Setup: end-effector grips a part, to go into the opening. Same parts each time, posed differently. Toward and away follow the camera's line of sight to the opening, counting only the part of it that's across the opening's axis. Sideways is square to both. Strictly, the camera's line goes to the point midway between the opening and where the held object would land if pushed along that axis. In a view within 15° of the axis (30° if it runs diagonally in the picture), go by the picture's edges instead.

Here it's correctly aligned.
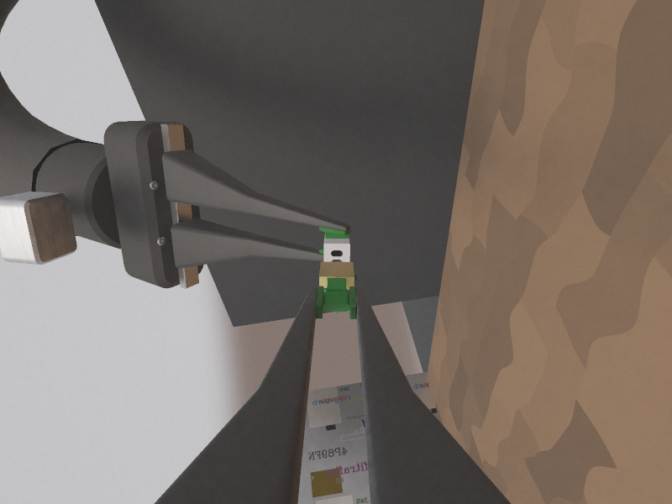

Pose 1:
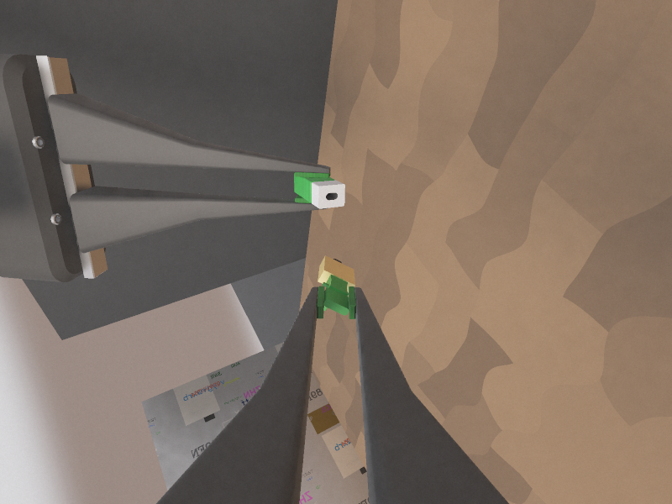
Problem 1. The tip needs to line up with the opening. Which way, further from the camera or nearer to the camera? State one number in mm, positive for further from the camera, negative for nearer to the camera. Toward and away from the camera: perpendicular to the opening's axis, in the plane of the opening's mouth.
-18
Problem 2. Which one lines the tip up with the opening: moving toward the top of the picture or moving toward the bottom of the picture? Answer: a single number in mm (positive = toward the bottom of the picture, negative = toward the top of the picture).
-21
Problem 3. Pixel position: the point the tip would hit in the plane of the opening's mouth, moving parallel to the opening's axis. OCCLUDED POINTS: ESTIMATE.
(332, 258)
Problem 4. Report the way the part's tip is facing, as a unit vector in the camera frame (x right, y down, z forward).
[0.01, -0.33, 0.94]
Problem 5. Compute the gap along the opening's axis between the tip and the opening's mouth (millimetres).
4 mm

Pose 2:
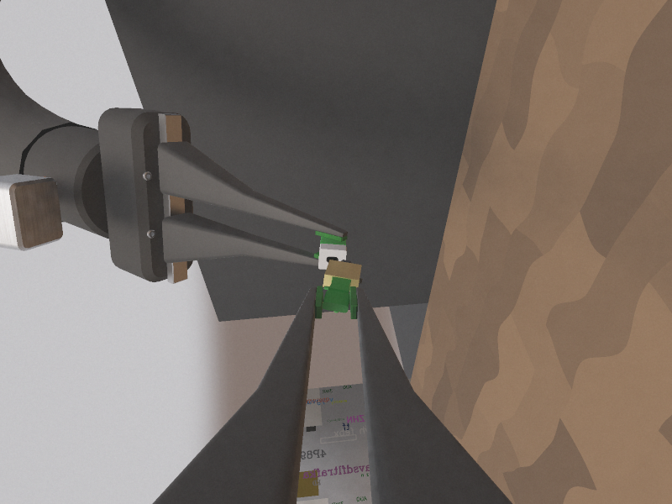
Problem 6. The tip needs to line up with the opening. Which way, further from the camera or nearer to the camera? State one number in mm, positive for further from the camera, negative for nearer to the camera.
+1
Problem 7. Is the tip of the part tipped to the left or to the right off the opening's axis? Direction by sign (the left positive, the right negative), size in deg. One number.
-6
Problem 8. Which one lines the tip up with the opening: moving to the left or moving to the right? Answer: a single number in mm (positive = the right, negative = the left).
-6
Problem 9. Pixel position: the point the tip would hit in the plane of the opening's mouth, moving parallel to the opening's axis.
(346, 258)
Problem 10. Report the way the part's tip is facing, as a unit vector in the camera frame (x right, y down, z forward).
[0.11, -0.33, 0.94]
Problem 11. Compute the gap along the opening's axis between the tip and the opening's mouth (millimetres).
5 mm

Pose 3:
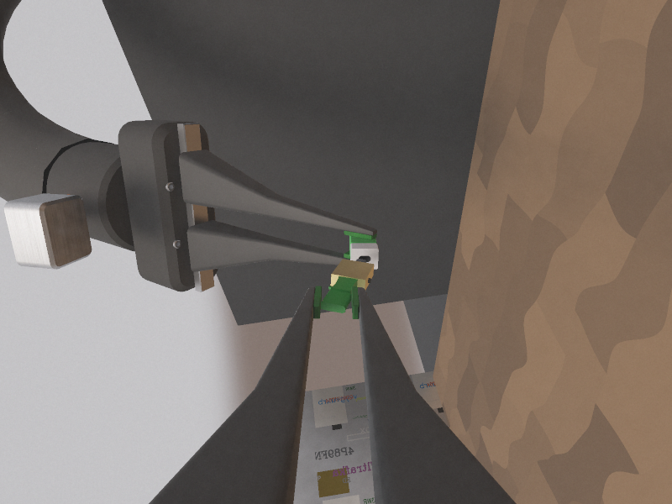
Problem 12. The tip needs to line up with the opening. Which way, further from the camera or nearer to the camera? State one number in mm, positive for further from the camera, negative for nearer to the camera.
+1
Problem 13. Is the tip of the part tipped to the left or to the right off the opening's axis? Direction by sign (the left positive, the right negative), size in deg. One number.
-16
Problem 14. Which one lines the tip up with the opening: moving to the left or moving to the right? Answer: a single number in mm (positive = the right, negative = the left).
+1
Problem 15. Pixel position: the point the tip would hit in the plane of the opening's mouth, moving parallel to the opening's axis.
(360, 257)
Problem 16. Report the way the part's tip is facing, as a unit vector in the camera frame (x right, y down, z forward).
[0.28, -0.34, 0.90]
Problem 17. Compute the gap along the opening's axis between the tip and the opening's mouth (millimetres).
5 mm
